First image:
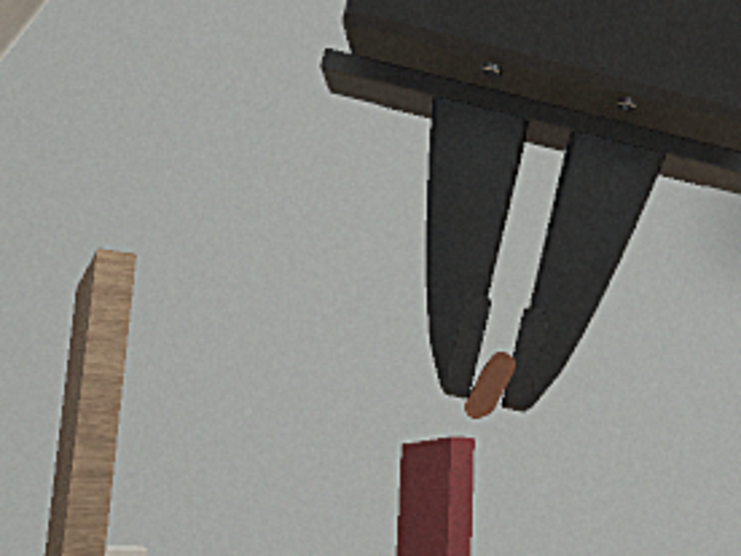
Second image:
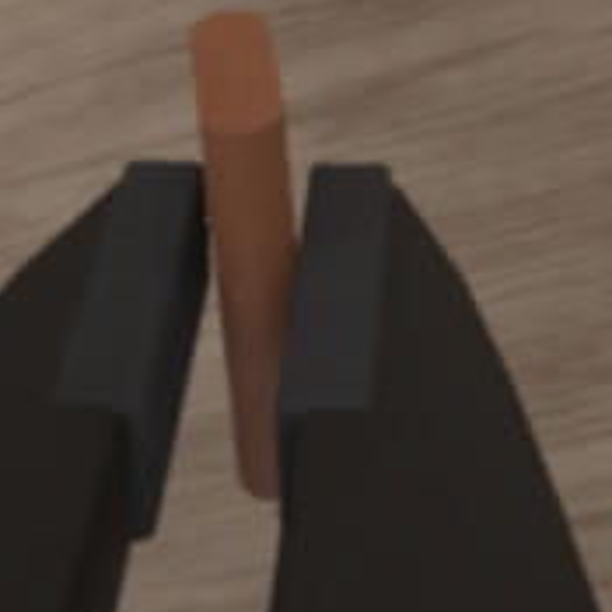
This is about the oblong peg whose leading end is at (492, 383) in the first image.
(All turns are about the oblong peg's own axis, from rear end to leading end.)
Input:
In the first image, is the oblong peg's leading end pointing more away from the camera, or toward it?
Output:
toward
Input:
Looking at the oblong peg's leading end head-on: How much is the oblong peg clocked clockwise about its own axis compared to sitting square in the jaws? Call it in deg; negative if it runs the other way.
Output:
13.2
